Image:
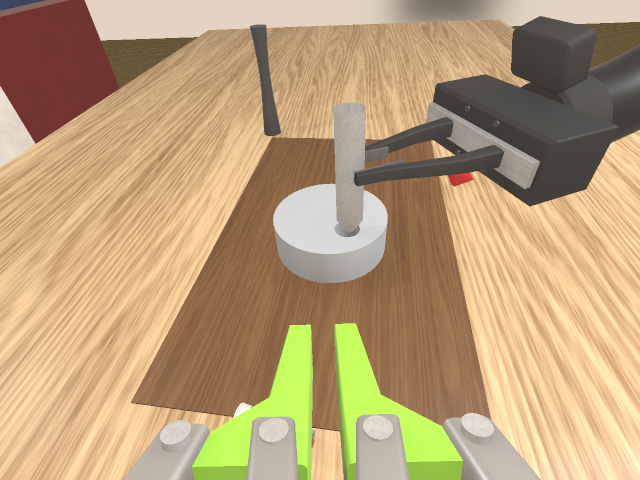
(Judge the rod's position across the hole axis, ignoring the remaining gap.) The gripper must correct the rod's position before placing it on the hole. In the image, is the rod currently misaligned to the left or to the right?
To the right
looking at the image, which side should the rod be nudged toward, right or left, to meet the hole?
left
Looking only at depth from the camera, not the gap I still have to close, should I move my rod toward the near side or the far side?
Toward the far side.
